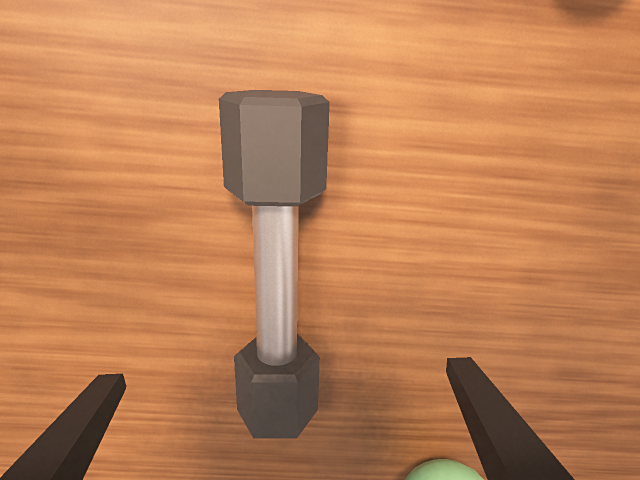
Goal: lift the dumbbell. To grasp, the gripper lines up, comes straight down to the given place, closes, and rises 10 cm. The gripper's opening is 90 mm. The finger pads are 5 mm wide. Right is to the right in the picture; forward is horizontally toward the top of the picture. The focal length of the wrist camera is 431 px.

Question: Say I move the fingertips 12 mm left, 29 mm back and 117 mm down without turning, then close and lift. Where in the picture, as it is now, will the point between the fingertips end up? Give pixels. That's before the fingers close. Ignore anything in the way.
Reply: (276, 270)

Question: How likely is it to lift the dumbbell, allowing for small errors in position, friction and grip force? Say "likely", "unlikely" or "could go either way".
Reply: could go either way

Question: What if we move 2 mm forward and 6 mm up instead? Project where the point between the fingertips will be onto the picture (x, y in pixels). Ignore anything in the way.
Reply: (284, 383)

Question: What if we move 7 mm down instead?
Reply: (287, 355)

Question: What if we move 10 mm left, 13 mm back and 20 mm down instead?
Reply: (259, 362)

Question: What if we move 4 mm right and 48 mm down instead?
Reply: (303, 286)
